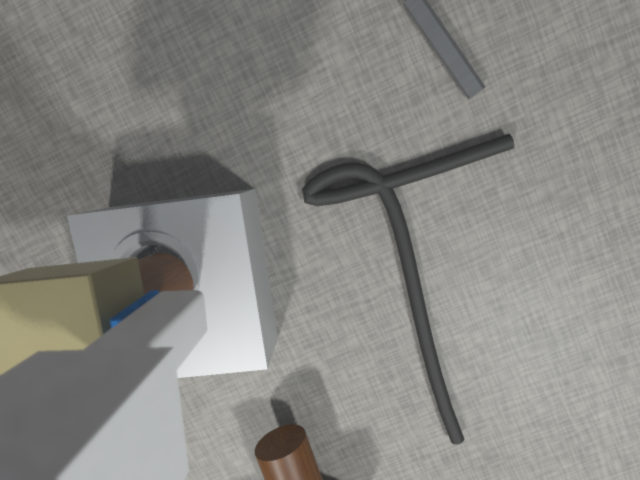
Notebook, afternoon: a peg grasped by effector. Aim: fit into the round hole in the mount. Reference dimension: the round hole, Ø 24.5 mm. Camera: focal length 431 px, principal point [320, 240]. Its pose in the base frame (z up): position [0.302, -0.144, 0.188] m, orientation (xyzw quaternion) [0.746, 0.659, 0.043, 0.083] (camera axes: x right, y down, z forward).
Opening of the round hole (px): [153, 277]
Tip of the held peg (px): [163, 284]
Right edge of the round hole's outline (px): [184, 277]
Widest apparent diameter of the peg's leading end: 64 px
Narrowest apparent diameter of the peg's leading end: 57 px
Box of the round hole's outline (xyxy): [122, 245, 184, 307]
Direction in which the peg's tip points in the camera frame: [0.15, -0.16, 0.98]
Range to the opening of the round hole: 17.8 cm
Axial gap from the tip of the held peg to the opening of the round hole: 2.8 mm
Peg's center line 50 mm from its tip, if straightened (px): [87, 337]
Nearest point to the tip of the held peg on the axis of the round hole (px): [150, 279]

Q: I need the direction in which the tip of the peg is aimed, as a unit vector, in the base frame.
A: [0.03, 0.10, -0.99]

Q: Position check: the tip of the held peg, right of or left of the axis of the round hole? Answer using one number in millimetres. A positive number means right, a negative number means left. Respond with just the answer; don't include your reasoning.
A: 5.1

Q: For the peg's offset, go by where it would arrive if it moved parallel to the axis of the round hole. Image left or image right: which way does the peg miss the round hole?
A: Image right

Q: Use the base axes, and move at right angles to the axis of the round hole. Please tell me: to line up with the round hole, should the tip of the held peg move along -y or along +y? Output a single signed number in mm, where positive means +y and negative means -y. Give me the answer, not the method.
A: -4.8

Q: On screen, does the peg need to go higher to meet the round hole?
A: Yes

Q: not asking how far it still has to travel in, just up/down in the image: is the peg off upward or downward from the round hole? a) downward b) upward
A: a

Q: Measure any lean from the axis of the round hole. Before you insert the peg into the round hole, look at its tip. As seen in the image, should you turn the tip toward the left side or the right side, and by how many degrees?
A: The left side, 6 degrees

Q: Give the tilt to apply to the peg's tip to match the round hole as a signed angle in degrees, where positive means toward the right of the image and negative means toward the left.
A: -6°

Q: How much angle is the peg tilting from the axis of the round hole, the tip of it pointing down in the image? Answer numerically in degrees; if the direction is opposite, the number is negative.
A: 1

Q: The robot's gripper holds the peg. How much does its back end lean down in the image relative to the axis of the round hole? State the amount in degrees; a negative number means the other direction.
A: -1

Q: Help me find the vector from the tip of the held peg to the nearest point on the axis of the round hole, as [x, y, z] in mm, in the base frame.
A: [-2.6, -4.8, 0.0]

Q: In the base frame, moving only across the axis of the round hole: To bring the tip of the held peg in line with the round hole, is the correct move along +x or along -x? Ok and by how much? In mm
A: -x, 2.6 mm
